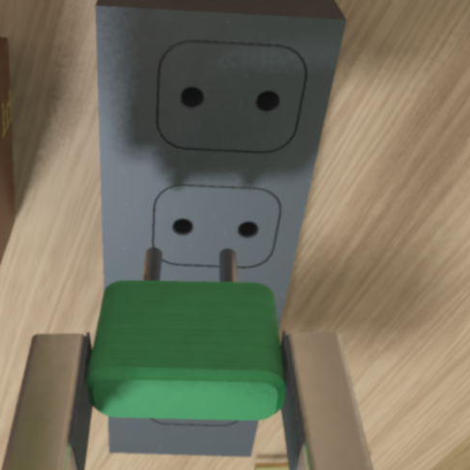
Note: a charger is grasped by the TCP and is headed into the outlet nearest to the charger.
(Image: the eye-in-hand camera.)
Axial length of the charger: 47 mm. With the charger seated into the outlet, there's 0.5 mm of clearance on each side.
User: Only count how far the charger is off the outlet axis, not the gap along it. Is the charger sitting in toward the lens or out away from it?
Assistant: in
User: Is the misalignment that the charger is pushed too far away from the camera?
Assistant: No
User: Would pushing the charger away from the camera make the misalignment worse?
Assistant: No
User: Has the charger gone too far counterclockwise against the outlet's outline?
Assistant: Yes
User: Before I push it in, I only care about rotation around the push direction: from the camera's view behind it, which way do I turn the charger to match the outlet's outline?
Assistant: Clockwise
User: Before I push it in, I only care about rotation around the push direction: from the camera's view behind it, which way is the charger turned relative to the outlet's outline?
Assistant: Counterclockwise
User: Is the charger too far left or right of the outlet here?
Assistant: left
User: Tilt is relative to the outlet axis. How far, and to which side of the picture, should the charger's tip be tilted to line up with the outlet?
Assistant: 2.1° to the left
